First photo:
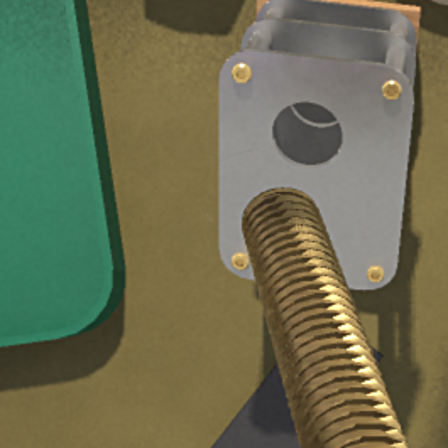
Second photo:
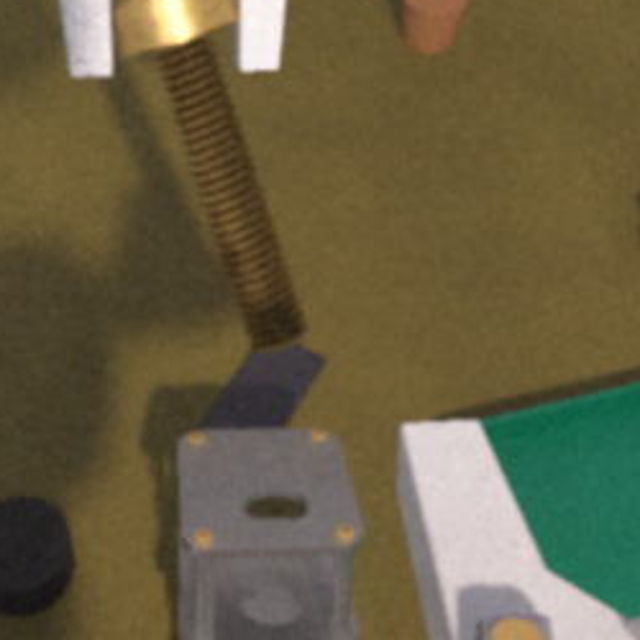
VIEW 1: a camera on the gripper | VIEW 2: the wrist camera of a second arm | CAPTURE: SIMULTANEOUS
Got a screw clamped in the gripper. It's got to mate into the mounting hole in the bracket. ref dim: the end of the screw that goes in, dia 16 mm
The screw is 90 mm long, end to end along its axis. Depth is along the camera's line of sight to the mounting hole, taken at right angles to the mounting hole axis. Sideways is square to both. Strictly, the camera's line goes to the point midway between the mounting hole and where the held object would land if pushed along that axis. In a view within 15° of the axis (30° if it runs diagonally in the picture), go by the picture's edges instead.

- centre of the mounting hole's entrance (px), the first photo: (307, 135)
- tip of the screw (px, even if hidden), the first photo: (280, 218)
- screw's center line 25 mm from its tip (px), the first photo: (304, 294)
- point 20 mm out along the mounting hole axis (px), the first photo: (297, 167)
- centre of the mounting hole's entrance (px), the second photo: (276, 506)
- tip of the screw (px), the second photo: (280, 341)
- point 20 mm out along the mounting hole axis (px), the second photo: (277, 437)
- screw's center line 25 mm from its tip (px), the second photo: (249, 247)
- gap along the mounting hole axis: 47 mm
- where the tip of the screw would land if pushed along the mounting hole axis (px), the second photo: (276, 505)
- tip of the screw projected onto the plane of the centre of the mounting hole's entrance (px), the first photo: (306, 137)

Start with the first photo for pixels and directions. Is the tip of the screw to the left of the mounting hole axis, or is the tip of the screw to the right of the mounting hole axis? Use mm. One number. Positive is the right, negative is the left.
0

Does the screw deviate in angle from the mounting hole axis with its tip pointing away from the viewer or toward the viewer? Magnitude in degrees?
3.5° toward

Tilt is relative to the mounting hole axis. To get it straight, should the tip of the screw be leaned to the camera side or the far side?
Lean it 3.5° to the far side.

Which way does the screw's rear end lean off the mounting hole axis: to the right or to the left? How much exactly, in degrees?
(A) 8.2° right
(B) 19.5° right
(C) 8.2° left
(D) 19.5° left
B

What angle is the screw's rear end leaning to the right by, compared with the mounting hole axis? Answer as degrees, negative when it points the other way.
19.5
